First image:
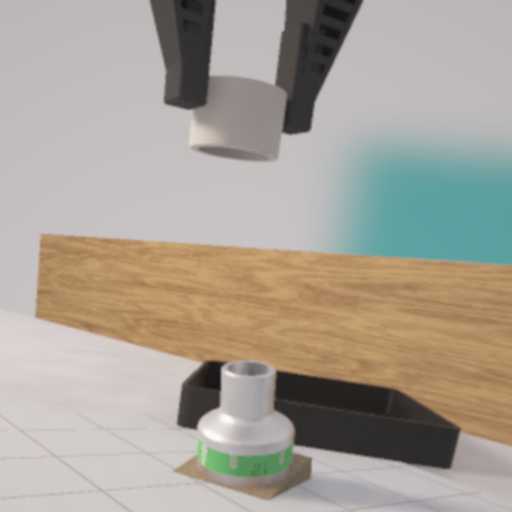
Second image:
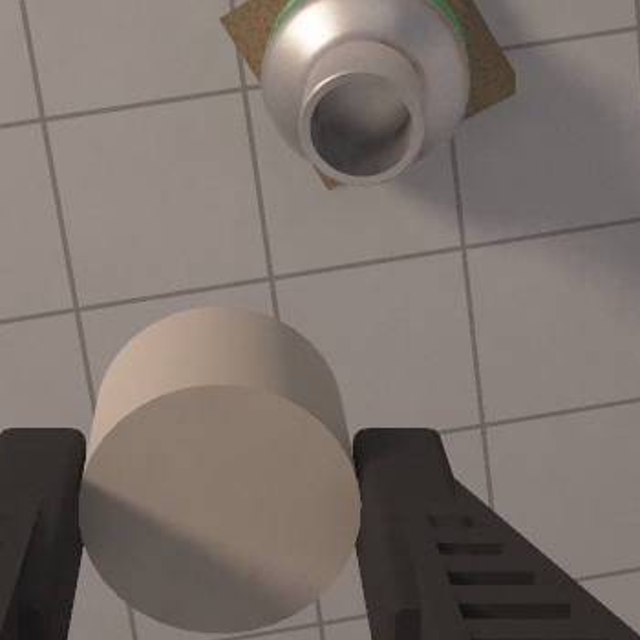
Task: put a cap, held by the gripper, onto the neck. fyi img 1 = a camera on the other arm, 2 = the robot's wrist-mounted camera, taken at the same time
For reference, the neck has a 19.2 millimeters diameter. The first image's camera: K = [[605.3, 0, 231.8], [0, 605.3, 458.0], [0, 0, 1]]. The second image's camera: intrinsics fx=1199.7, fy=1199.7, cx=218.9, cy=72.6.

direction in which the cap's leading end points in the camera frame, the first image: [-0.12, 0.94, 0.33]
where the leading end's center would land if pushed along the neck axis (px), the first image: [226, 379]
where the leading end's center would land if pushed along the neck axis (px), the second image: [277, 168]
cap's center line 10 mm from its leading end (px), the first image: [238, 114]

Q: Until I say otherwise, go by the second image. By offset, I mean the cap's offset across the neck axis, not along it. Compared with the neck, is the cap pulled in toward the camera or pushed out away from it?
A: Pushed out
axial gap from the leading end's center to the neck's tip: 68 mm
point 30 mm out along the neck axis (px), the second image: [355, 210]
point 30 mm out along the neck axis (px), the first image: [253, 281]
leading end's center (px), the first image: [233, 153]

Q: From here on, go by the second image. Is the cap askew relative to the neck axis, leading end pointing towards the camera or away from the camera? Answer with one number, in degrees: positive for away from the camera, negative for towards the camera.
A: 5

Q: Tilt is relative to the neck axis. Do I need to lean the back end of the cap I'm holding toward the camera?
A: No.
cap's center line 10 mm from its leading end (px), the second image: [219, 473]

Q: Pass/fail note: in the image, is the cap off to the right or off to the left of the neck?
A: Off to the left
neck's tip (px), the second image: [361, 129]
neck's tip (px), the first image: [249, 368]

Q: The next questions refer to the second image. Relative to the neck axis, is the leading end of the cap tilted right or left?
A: left

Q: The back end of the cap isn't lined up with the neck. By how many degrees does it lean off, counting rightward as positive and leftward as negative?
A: +7°
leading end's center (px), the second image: [219, 419]

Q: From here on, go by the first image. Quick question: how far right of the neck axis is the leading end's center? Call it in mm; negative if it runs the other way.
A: -8

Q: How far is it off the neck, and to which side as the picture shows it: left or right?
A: 8 mm to the left
